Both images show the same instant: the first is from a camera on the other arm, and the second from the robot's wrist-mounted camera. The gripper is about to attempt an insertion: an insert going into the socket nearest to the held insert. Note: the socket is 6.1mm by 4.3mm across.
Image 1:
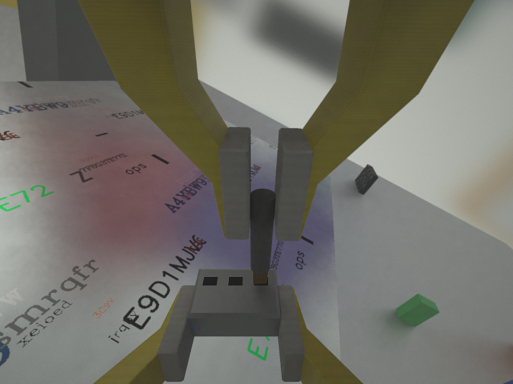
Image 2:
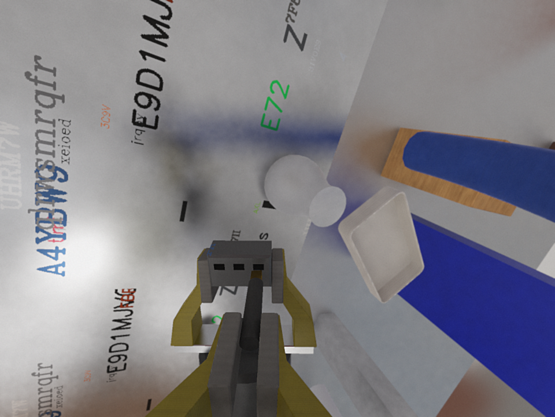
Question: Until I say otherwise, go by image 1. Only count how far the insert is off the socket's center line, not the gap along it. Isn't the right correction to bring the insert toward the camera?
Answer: No
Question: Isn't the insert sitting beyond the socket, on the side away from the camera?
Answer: No
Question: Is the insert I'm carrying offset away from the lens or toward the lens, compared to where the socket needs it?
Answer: It's offset toward the lens.
